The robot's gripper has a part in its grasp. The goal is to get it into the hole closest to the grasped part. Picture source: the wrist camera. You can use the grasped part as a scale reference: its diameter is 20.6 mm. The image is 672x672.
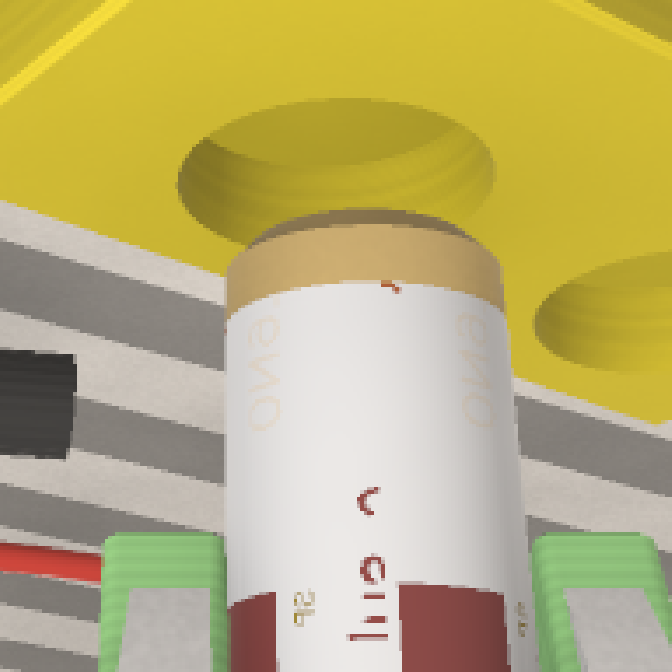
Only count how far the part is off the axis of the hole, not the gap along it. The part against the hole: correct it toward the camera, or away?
toward the camera
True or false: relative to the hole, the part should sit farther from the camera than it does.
False
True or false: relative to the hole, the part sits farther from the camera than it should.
True
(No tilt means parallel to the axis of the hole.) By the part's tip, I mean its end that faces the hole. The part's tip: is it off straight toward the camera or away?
Toward, by 6.5°.
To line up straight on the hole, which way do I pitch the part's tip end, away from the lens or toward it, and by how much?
Away from the lens, 6.5°
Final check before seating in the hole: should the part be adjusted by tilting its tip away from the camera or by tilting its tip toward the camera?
It should be adjusted by tilting its tip 6.5° away from the camera.
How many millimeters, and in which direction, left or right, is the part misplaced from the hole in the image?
1.6 mm, right
